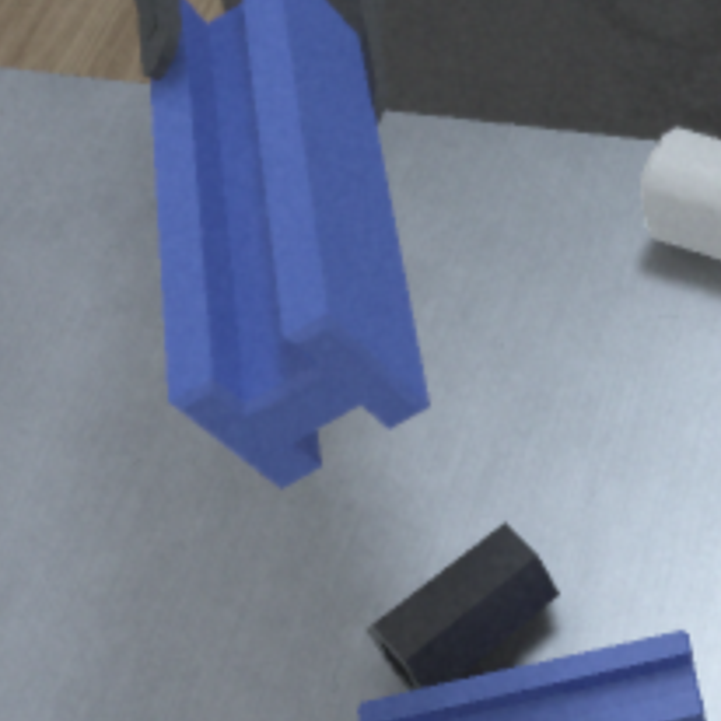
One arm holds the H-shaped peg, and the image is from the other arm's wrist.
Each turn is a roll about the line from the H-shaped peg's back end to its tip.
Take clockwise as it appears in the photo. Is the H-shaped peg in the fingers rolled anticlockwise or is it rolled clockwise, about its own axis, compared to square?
clockwise

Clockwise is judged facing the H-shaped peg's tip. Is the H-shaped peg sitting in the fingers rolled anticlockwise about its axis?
no
